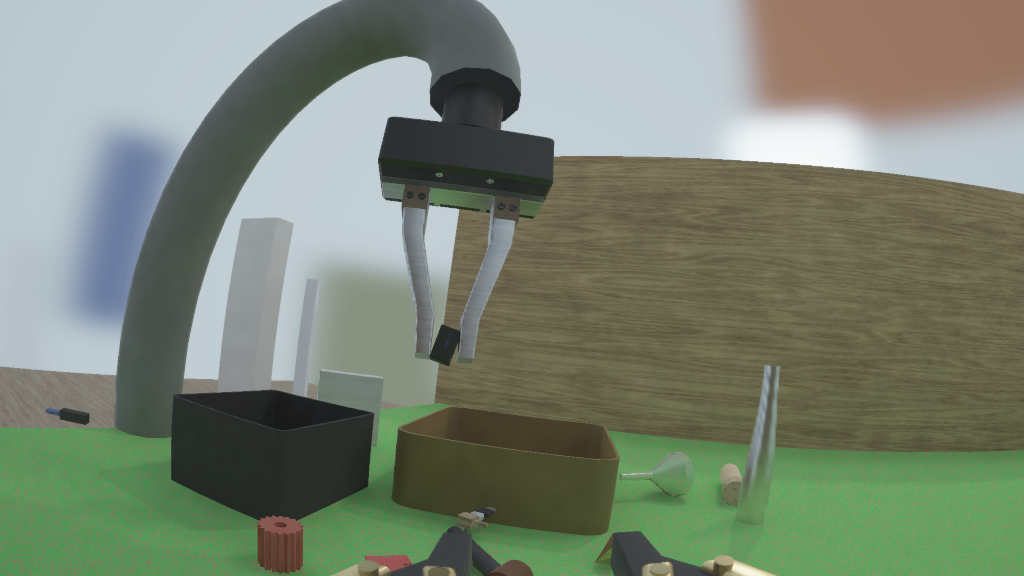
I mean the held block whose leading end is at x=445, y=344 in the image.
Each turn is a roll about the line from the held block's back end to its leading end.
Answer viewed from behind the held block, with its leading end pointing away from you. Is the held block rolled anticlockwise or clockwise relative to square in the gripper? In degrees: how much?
15° anticlockwise
